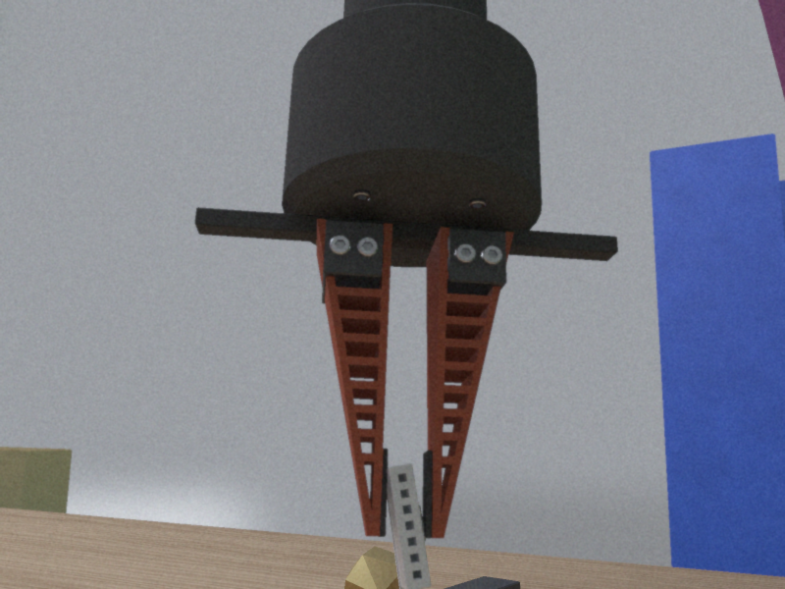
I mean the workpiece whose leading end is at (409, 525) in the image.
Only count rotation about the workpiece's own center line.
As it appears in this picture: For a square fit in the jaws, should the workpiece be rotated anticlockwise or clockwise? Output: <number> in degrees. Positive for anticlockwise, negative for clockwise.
-10
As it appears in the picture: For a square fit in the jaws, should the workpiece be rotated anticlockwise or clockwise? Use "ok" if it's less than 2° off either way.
Clockwise
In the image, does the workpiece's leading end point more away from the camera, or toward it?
Toward
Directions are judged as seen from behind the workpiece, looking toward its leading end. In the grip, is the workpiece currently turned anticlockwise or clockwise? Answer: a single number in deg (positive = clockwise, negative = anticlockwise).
10
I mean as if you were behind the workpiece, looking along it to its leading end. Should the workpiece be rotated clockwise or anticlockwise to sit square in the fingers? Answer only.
Anticlockwise
